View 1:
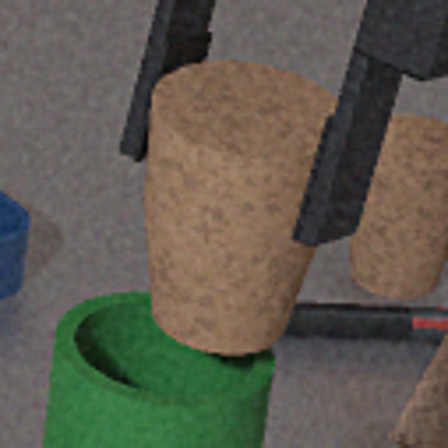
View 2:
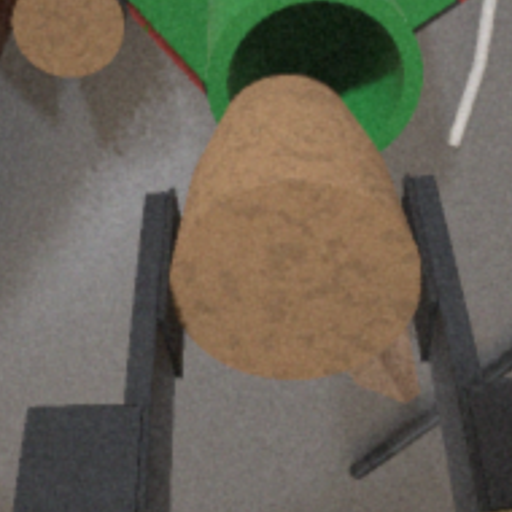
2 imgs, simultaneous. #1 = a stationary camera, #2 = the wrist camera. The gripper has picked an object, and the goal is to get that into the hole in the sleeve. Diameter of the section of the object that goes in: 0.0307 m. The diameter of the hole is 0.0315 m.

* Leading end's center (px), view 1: [217, 315]
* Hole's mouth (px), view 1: [164, 347]
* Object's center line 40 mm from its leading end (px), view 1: [247, 119]
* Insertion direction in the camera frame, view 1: [-0.04, 0.92, 0.39]
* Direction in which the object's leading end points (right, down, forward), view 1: [-0.03, 0.89, 0.45]
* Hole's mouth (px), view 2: [316, 83]
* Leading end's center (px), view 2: [286, 136]
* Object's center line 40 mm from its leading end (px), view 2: [295, 279]
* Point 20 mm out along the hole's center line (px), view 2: [330, 141]
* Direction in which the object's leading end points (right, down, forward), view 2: [-0.07, -0.52, 0.85]
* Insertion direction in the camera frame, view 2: [-0.11, -0.56, 0.82]
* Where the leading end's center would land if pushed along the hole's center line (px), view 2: [284, 118]
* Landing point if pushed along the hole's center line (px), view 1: [213, 348]
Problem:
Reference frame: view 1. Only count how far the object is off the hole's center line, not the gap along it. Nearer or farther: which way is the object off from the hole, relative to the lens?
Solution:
Farther
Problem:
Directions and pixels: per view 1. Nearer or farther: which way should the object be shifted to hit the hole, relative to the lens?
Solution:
Nearer
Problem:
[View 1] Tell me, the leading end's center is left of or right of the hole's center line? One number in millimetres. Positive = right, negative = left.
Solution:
8.5
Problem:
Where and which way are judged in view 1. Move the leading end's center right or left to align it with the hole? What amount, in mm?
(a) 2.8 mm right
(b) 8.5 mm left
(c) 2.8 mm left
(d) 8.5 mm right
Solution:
b
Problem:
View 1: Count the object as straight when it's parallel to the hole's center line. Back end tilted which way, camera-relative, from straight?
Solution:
Toward the camera.
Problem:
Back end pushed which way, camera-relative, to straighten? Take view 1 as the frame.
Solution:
Away from the camera.
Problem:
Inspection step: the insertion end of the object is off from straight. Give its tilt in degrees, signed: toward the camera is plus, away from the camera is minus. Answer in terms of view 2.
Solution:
-3°
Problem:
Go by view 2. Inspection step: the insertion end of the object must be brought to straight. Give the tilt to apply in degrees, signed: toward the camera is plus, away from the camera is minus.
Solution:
3°
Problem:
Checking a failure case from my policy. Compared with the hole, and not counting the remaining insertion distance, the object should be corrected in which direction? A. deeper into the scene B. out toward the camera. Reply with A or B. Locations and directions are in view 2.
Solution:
B
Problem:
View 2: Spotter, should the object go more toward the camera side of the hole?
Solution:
Yes
